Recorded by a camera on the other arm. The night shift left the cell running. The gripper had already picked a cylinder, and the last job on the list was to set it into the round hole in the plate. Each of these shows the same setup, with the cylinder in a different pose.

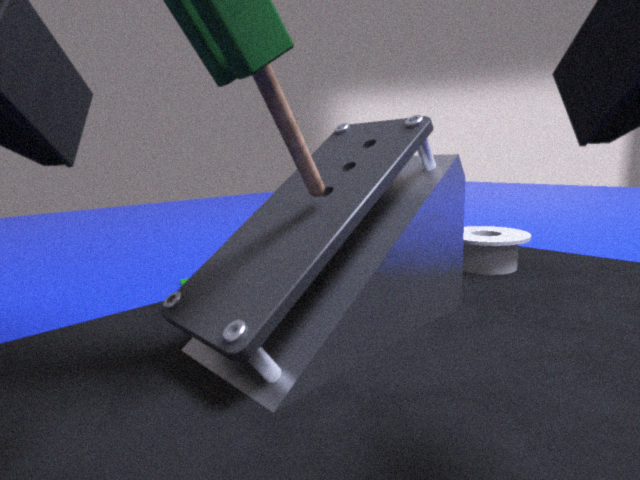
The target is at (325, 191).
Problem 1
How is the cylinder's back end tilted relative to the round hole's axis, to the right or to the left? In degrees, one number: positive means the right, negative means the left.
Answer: 3.1

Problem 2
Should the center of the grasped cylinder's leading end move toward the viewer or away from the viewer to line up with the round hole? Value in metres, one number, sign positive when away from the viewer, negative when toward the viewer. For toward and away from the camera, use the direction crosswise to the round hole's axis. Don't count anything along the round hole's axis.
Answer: 0.0059
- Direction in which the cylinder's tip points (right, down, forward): [0.34, 0.66, 0.67]

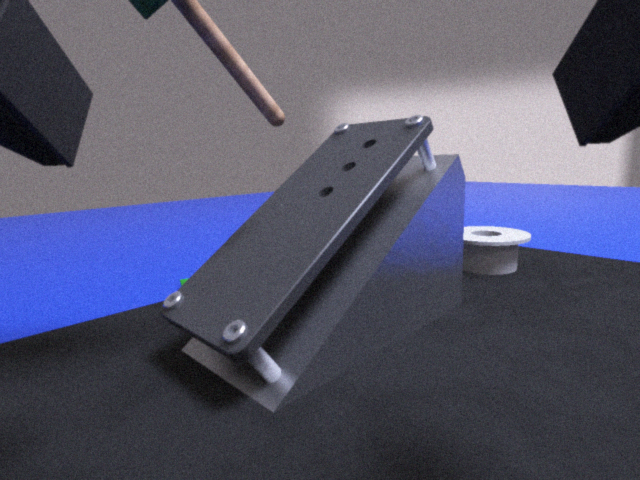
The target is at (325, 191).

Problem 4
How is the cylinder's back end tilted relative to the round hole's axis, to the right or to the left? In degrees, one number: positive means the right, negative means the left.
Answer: -9.5

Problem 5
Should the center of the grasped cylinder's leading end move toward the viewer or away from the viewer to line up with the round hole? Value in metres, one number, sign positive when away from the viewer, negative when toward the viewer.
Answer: -0.0057
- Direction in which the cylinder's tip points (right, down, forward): [0.57, 0.63, 0.53]

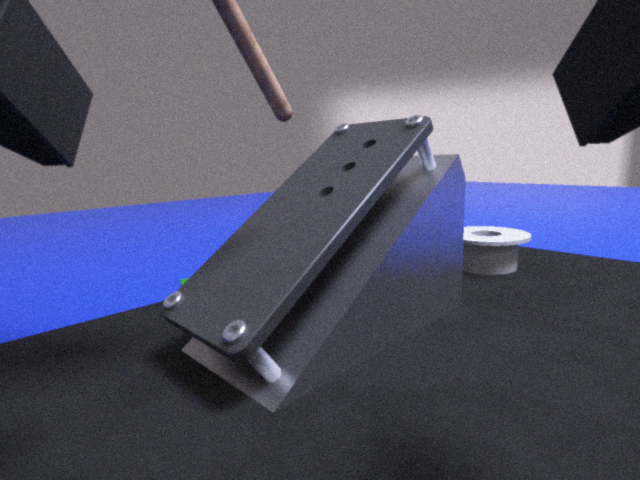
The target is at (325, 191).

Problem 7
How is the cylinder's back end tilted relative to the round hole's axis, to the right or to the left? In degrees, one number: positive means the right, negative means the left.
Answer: 0.0

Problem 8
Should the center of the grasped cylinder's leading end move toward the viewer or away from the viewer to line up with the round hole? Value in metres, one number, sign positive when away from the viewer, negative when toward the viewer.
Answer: 0.0000
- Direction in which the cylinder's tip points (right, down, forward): [0.43, 0.72, 0.54]

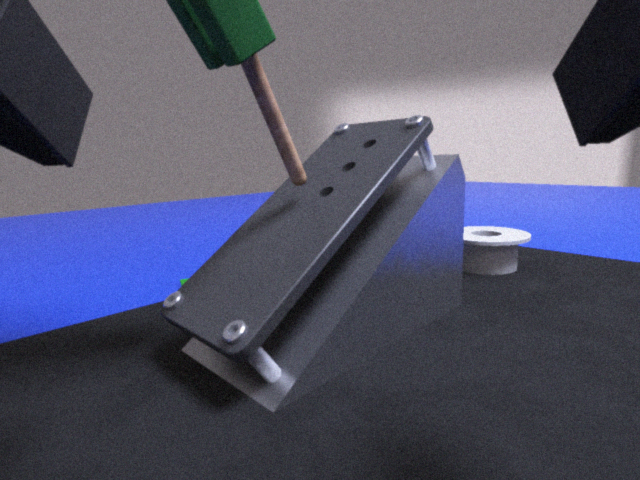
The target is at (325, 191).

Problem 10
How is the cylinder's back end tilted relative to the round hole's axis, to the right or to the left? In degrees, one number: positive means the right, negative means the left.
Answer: 6.2

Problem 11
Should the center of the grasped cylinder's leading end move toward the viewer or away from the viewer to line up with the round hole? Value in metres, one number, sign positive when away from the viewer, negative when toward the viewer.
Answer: -0.0043
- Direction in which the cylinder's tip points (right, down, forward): [0.33, 0.75, 0.57]
